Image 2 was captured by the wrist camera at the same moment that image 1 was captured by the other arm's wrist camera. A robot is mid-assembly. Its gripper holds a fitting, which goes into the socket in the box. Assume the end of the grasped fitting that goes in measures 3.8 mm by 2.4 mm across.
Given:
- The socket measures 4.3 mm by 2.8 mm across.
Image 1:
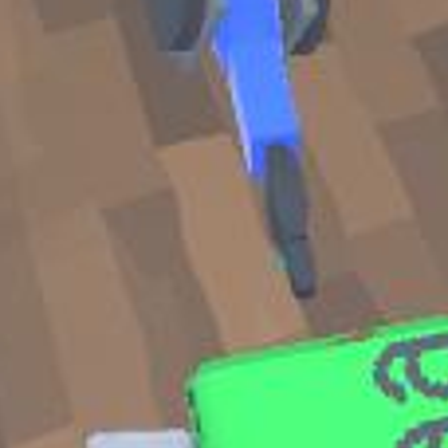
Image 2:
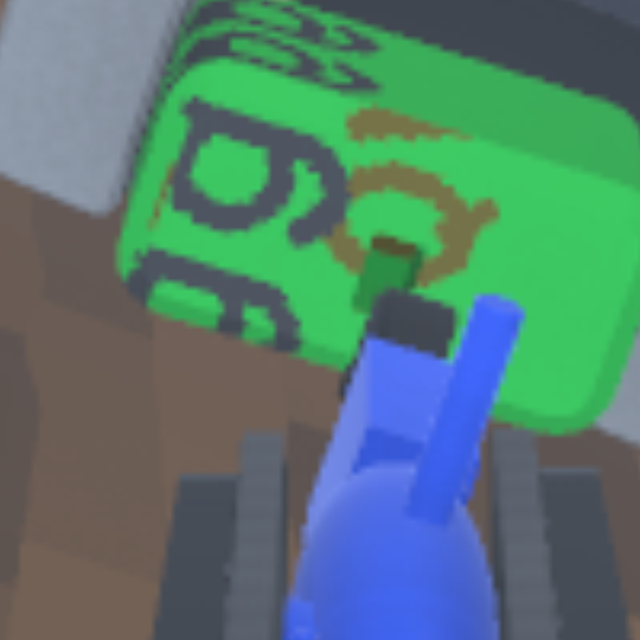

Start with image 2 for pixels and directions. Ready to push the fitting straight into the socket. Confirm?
Yes. It's lined up and straight, so guide it straight in.
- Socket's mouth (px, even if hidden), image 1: [322, 361]
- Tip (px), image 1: [306, 293]
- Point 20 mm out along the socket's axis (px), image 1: [279, 176]
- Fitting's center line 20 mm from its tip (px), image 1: [265, 117]
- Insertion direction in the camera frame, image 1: [0.24, 0.89, -0.40]
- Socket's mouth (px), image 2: [388, 278]
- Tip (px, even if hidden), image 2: [387, 327]
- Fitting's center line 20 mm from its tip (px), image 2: [390, 480]
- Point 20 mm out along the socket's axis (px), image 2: [390, 418]
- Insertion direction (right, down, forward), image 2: [0.01, -0.24, 0.97]
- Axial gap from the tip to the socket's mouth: 7.1 mm
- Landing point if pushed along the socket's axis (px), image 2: [386, 281]
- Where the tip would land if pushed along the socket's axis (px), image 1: [322, 361]
